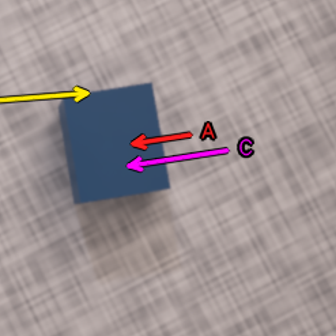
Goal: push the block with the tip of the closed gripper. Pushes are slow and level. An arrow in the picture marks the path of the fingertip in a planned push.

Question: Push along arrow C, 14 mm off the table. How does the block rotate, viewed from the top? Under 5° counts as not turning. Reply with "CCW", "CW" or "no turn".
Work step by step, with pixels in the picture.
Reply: The push goes from [226, 150] to [129, 165].
In the picture, it goes mostly left.
The center of mass is at [111, 145].
The push's line passes below the center of mass.
Pushing left, below the center of mass, turns it clockwise.
Answer: CW
